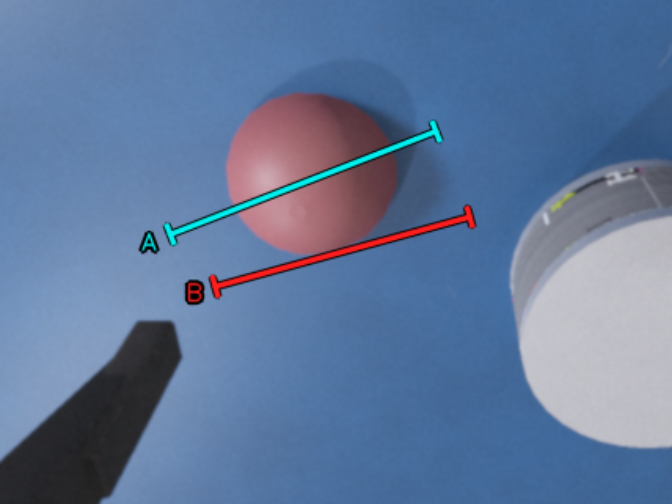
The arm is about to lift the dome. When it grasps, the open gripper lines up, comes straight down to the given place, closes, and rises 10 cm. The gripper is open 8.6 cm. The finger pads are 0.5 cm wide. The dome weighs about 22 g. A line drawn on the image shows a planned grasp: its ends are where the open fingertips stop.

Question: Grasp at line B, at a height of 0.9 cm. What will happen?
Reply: It slips out as the fingers close.
